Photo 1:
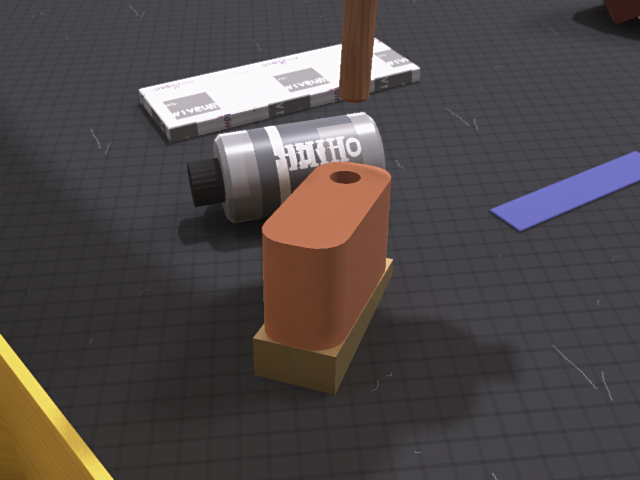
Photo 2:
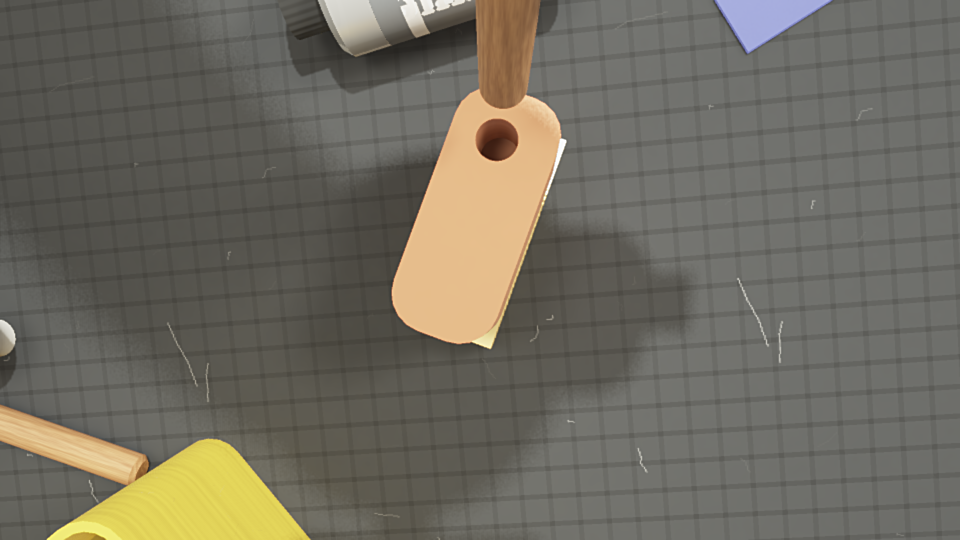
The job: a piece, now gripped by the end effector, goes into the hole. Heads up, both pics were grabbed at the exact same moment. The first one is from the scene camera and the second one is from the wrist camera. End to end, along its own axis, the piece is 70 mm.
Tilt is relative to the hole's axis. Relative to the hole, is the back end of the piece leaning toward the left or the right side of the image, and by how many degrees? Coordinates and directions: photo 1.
Toward the right side, 2 degrees
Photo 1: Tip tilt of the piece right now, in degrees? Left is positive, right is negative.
+2°
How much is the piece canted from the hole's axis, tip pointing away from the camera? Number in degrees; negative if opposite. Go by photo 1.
-3
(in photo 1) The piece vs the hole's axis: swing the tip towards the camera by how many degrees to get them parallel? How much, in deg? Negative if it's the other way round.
-3
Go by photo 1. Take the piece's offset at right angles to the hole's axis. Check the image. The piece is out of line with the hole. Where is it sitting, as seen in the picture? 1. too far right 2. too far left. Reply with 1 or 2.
1
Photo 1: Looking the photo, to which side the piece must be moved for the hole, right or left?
Left
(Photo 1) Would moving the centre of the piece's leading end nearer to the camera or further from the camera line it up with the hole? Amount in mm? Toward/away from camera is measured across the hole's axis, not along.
Nearer, 6.0 mm
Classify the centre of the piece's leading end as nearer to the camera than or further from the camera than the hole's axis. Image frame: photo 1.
Further
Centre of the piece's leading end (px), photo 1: (353, 99)
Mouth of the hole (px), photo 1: (345, 177)
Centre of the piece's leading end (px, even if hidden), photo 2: (503, 87)
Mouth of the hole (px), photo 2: (496, 139)
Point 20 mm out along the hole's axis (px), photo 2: (493, 121)
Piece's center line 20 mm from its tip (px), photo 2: (504, 53)
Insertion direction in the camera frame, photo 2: [0.05, 0.04, 1.00]
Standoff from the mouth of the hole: 25.3 mm
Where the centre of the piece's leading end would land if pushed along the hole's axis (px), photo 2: (505, 115)
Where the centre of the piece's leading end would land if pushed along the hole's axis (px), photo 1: (351, 170)
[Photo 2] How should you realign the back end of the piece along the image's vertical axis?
Tilt it down
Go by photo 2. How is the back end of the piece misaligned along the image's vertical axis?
Tilted up
